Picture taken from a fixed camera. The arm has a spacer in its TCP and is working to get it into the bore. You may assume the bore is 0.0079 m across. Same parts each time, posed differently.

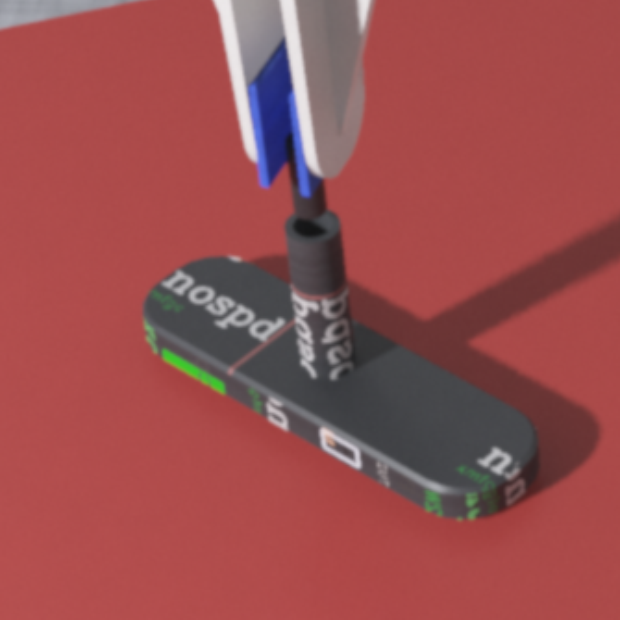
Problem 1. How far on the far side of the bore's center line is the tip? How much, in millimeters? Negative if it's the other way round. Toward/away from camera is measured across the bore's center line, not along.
0
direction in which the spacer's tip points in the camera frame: [0.01, 0.69, 0.72]

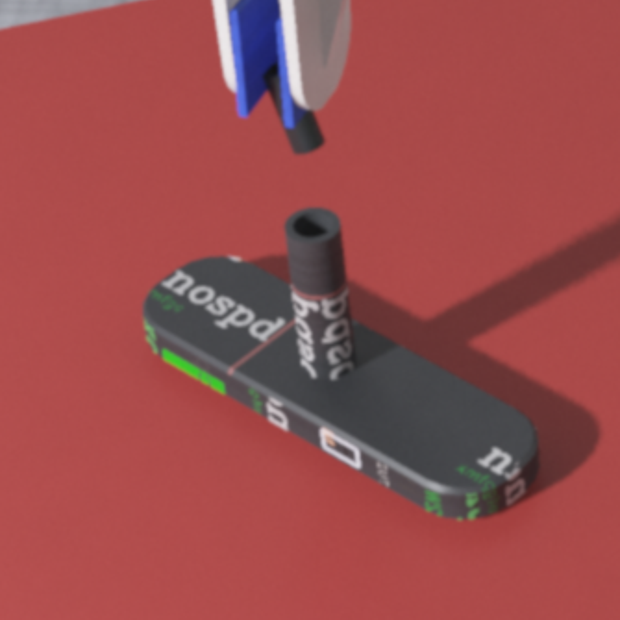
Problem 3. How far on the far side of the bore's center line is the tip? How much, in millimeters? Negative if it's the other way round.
+3
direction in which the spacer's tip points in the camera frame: [0.29, 0.79, 0.54]

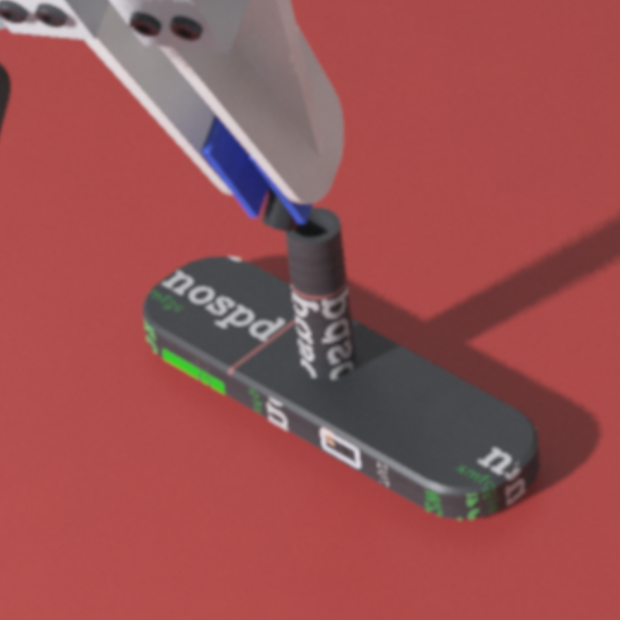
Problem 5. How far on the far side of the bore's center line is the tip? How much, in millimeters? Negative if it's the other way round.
-11
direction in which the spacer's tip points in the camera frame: [-0.27, 0.87, 0.42]

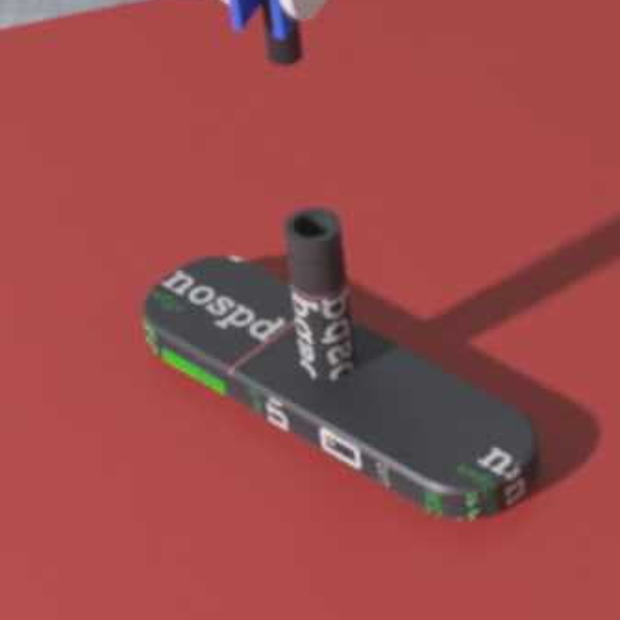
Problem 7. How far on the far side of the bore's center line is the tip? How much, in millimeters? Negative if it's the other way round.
+4
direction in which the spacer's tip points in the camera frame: [0.01, 0.69, 0.72]

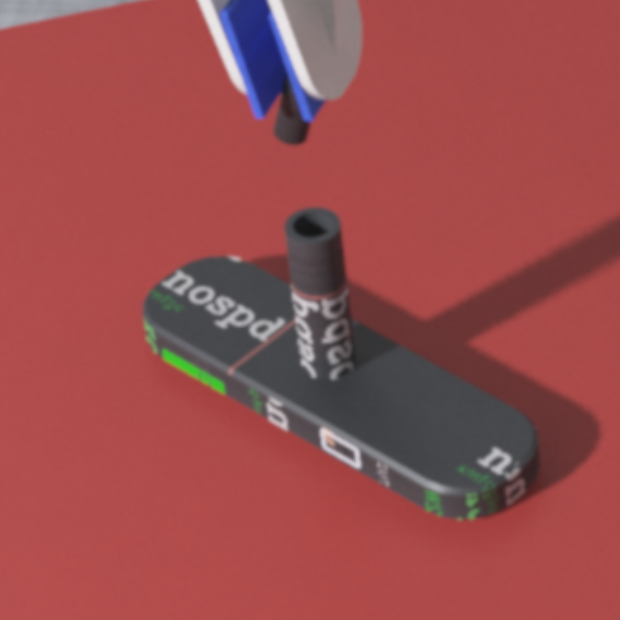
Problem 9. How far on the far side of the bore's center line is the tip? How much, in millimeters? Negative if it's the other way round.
-4
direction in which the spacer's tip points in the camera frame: [-0.27, 0.63, 0.73]

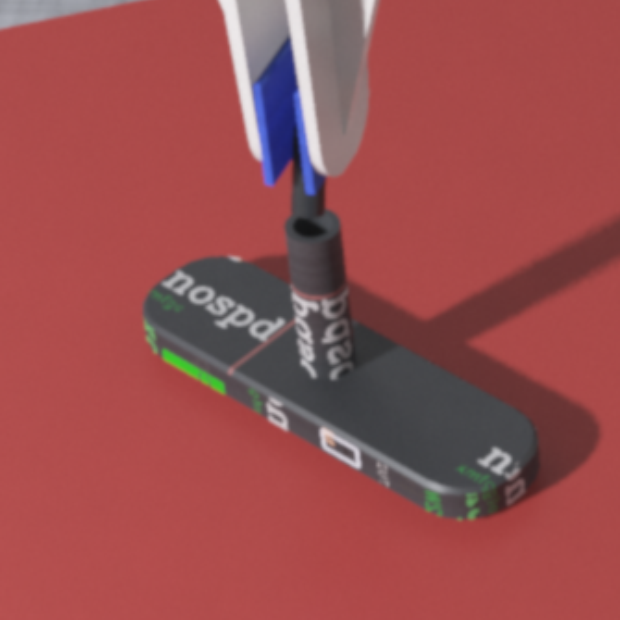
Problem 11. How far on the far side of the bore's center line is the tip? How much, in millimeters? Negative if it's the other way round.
-1
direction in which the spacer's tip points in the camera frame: [-0.09, 0.89, 0.45]

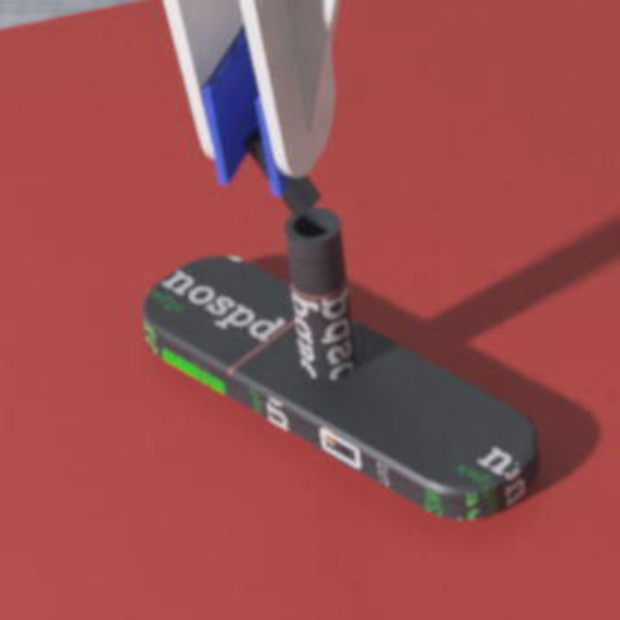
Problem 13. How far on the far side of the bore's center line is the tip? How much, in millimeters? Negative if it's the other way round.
-8
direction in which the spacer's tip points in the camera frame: [0.50, 0.73, 0.46]
